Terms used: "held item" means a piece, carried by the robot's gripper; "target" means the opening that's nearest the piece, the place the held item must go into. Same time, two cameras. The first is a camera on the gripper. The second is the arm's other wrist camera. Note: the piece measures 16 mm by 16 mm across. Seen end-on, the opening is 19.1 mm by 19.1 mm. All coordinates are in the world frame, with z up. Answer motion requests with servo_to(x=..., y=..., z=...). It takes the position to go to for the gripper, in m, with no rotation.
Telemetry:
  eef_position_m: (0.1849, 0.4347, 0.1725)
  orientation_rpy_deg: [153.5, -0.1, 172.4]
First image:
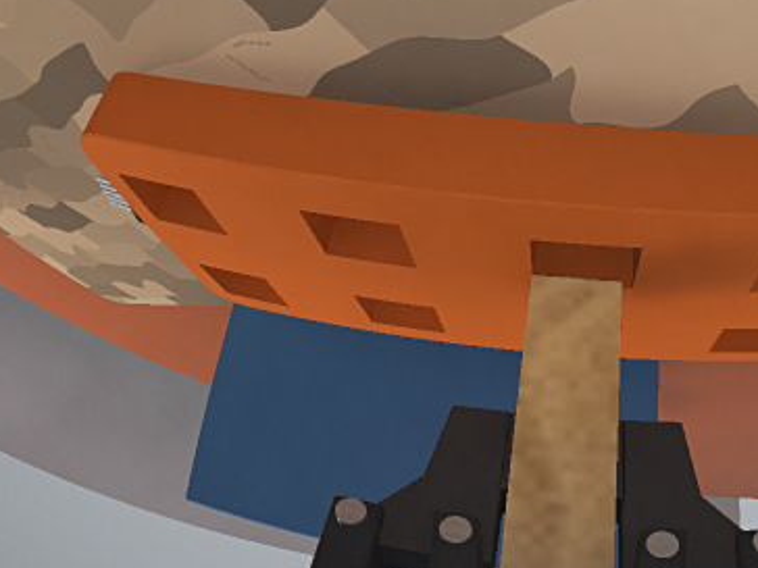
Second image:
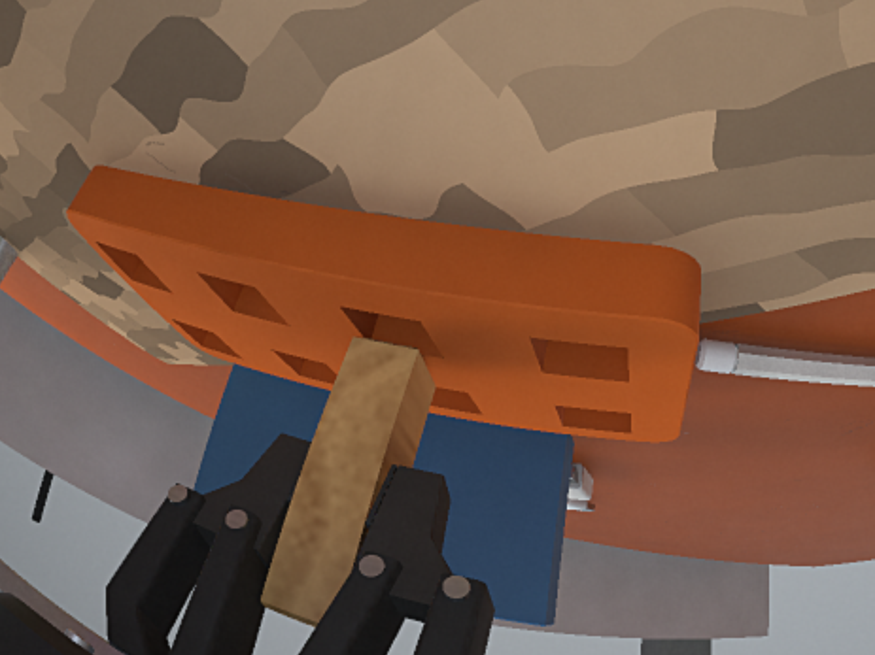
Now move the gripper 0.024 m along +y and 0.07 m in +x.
servo_to(x=0.2549, y=0.4587, z=0.1725)
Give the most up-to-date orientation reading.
[153.5, -0.1, 172.4]
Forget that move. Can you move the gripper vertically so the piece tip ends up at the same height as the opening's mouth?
servo_to(x=0.1849, y=0.4347, z=0.1696)
